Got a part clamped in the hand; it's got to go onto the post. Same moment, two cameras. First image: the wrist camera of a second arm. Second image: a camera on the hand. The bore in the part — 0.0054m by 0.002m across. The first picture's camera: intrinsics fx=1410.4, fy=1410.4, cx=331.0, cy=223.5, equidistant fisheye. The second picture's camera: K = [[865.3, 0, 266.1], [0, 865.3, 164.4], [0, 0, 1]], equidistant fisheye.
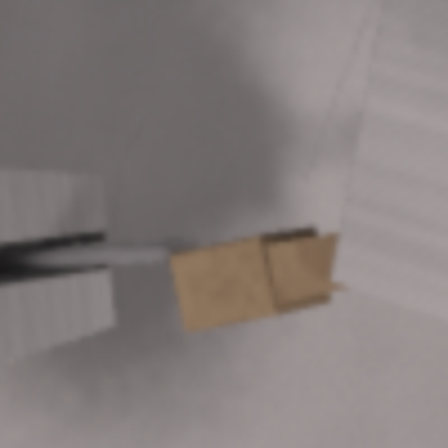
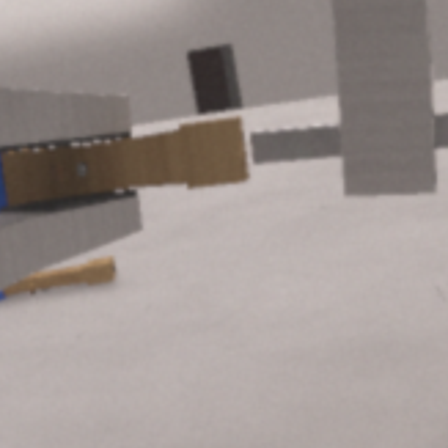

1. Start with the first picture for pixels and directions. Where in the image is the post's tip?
(183, 250)
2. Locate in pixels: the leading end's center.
(206, 288)
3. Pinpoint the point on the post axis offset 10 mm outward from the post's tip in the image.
(282, 245)
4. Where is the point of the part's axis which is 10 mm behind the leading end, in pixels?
(306, 267)
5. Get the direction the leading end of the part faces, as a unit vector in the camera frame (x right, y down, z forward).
[-0.87, 0.19, 0.45]
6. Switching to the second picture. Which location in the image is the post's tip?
(251, 148)
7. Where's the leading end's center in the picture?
(244, 148)
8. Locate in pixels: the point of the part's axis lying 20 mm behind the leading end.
(119, 164)
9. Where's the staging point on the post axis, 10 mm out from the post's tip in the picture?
(188, 153)
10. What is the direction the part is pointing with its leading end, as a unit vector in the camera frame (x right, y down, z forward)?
[0.99, -0.12, -0.08]
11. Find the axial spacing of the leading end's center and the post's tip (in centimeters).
0.20 cm
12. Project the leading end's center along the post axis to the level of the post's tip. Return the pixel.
(256, 147)
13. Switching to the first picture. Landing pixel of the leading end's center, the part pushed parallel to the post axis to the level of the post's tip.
(187, 288)
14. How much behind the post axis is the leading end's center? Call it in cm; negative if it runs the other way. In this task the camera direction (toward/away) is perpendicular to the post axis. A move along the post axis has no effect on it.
+0.03
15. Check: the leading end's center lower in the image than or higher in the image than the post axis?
Lower
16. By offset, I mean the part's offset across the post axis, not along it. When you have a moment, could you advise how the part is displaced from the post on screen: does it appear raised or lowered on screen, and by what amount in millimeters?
Lowered, 3.3 mm
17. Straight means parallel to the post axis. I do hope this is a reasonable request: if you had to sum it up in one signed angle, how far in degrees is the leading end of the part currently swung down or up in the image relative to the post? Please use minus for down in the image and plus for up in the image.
-8°
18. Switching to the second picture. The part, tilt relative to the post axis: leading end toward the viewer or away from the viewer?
Away
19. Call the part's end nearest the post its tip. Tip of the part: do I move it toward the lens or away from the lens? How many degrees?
Toward the lens, 8°
